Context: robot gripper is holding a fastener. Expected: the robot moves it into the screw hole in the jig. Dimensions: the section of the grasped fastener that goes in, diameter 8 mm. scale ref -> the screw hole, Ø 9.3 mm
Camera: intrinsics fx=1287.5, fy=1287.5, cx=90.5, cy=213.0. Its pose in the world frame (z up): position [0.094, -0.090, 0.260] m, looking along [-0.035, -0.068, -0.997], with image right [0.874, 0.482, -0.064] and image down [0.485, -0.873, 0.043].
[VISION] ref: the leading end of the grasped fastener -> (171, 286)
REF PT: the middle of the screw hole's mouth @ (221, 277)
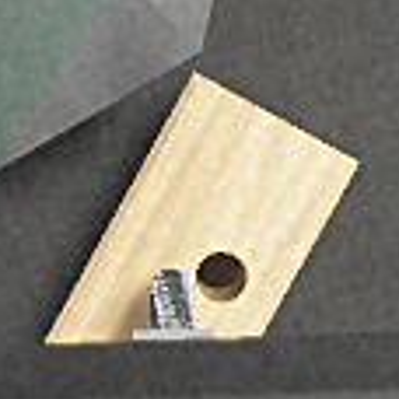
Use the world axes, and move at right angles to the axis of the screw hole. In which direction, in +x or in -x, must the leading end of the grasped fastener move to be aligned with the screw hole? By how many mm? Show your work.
Move right ≈ 9.0 mm, along [0.88, 0.48, 0.00]
Move down in the image ≈ -0.7 mm, along [0.48, -0.88, 0.00]
x: 9.0 × 0.88 + -0.7 × 0.48 = 7.6 mm
Answer: +x, 7.6 mm
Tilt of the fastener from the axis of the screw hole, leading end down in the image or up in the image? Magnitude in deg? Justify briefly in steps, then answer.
Leading end at (171, 286)
10 mm back along its center line: (172, 309)
If it were straight, that would be at (171, 292)
The difference has a component of 16.8 px down in the image
At about 5.93 px/mm, that's 16.8 / 5.93 = 2.8 mm
Its back end leans asin(2.8 / 10) = 16° that way, so its leading end points up in the image
Answer: Up, 16 deg
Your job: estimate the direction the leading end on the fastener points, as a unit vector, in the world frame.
[-0.15, 0.24, -0.96]
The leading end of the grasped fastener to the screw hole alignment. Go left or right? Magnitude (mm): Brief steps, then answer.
Leading end at (171, 286), screw hole at (221, 277)
Gap along the axis ≈ 10.7 mm
Pushed straight in, it lands at (171, 281)
Its miss has a component of 49.3 px left
Scale that way ≈ 5.46 px/mm
Offset = 49.3 / 5.46 = 9.0 mm
Answer: Right, 9.0 mm
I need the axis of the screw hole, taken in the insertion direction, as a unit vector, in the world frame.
[0.00, 0.00, -1.00]
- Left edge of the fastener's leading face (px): (150, 286)
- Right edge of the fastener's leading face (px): (193, 286)
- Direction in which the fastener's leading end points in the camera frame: [0.05, -0.32, 0.94]
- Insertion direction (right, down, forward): [0.06, -0.04, 1.00]
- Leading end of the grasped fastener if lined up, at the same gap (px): (223, 283)
